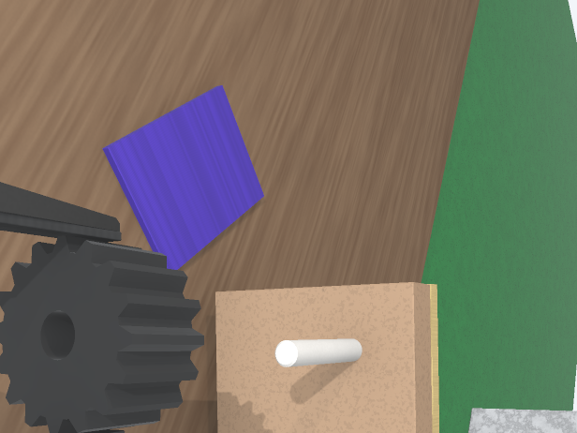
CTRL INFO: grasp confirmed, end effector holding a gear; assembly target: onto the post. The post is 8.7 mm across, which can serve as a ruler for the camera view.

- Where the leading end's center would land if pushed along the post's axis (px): (309, 334)
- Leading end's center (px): (134, 337)
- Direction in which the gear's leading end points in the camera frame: [0.41, 0.02, 0.91]

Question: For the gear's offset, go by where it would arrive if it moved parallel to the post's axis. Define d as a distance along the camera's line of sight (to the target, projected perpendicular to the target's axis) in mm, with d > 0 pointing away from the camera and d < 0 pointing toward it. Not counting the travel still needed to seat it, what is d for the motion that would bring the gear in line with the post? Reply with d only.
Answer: 9.5

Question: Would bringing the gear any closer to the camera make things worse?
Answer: Yes

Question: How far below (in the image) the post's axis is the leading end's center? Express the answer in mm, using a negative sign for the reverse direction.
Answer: -5.8
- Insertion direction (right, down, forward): [0.39, -0.01, 0.92]
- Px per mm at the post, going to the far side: 2.6
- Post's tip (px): (284, 353)
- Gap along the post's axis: 71.8 mm
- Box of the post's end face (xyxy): [275, 342, 294, 364]

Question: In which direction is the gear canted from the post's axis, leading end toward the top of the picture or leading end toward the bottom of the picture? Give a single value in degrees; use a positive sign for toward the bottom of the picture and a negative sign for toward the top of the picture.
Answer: 2

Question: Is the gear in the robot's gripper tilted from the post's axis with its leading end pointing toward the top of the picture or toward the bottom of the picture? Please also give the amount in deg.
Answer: 2 degrees down
